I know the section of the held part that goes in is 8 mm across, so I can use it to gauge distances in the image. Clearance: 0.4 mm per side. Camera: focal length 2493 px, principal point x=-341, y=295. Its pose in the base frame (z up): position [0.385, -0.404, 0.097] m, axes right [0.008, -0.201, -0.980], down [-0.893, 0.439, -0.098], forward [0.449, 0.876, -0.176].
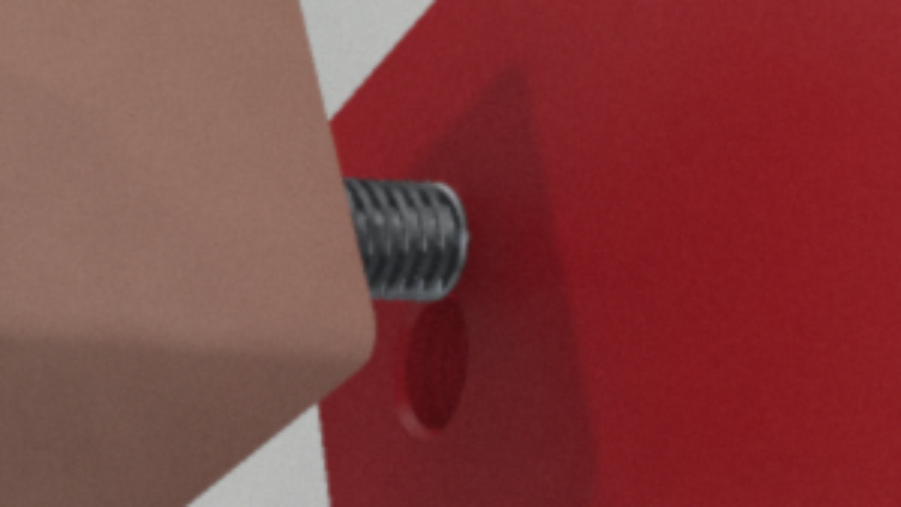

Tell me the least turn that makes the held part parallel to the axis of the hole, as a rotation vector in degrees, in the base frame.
[-4, 6, 0]

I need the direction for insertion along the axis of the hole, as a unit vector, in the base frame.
[0.00, 0.00, -1.00]

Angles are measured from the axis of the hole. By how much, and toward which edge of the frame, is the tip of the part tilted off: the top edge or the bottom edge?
3.2° toward the top edge

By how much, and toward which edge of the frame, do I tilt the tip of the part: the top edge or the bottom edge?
3.2° toward the bottom edge

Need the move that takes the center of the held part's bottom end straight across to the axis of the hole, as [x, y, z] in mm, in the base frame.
[-6.2, 4.9, 0.0]

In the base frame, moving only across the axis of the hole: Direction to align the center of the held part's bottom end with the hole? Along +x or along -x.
-x

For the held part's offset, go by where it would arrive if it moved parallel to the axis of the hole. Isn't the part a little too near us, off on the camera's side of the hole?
Yes

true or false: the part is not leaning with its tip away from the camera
false

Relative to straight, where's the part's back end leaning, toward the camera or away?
It's leaning toward the camera.

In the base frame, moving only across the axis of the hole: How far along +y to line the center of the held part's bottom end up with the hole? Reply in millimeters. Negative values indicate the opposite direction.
+4.9

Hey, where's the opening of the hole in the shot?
x=428, y=361

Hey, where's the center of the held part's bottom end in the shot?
x=437, y=242

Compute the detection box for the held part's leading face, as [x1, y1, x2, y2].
[403, 183, 472, 300]

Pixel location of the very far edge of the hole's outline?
x=397, y=356

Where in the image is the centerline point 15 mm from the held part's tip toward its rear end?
x=229, y=232

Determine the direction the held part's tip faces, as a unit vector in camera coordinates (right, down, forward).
[0.96, 0.04, 0.28]

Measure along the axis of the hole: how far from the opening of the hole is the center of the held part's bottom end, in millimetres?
1.1 mm

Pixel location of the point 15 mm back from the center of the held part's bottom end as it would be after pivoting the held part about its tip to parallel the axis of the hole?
x=219, y=218

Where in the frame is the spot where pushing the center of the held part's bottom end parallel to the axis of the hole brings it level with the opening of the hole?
x=452, y=243

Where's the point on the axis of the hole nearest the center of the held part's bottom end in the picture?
x=414, y=360
